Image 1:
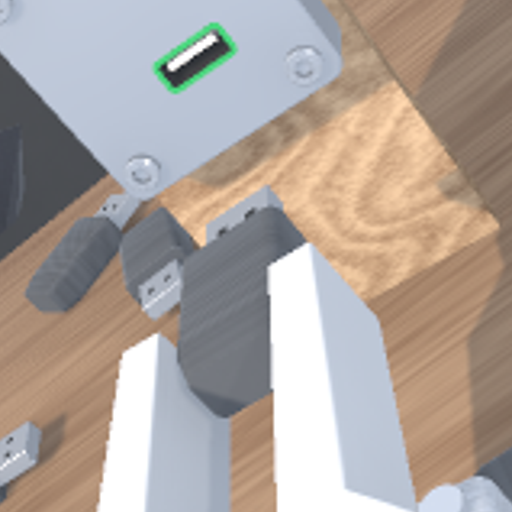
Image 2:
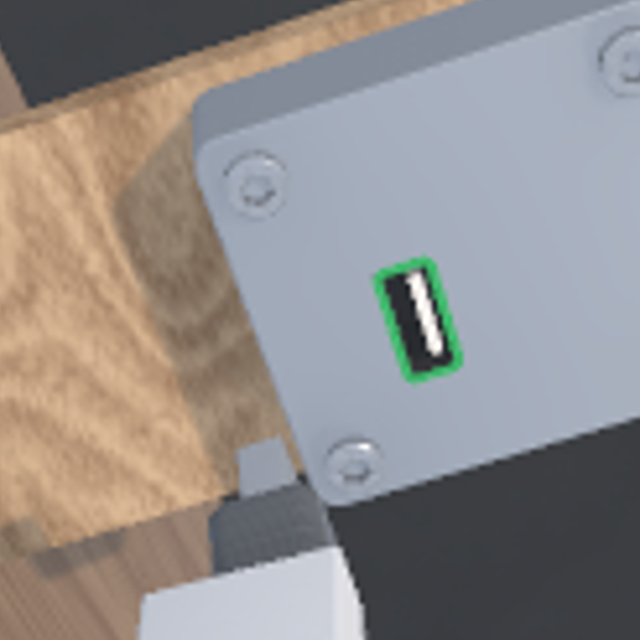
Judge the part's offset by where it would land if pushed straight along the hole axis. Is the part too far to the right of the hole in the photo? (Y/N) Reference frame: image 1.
Y
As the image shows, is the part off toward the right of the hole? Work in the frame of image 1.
Yes
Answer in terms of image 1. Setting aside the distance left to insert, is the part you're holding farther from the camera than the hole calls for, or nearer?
Farther
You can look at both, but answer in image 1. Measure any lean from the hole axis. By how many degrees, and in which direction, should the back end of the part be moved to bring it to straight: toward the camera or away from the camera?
2°, away from the camera
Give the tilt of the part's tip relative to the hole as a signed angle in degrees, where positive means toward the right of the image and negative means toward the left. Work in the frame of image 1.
-2°
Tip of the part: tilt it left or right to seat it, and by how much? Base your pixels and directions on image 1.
Right by 2°
